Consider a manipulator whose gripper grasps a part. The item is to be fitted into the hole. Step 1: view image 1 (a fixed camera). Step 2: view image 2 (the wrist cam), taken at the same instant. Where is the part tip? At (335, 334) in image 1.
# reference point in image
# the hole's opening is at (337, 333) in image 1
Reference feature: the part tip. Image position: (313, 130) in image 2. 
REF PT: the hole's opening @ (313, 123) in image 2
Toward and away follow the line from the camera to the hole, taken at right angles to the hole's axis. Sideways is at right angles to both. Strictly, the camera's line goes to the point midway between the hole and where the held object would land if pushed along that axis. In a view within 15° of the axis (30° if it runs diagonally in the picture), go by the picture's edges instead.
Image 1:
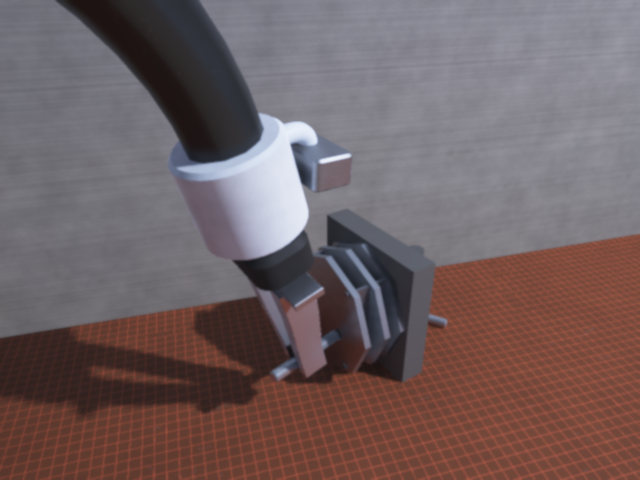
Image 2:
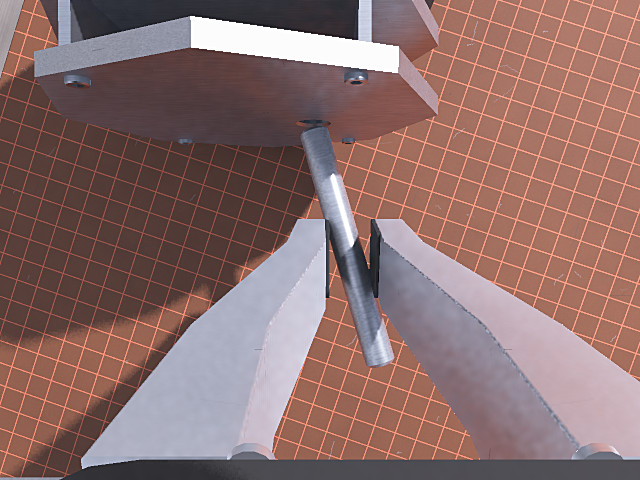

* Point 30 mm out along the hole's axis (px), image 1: (311, 346)
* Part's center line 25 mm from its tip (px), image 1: (318, 346)
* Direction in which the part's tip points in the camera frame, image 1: [0.64, -0.28, 0.71]
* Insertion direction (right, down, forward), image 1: [0.83, -0.28, 0.48]
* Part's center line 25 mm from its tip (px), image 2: (332, 197)
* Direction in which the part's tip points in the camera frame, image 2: [-0.27, -0.96, 0.10]
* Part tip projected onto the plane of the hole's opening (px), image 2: (313, 123)
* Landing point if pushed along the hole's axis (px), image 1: (337, 333)
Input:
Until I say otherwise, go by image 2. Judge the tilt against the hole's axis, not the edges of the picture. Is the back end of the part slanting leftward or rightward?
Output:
It slants rightward.
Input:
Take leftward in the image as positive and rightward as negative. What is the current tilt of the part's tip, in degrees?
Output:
16°
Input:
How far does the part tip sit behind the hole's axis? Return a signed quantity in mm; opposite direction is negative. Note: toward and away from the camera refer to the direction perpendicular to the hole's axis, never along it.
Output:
0.0
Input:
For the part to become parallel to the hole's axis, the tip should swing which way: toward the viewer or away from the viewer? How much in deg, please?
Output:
8° toward
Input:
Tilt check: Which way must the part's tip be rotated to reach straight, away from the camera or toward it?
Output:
The tip must be rotated 8° toward the camera.
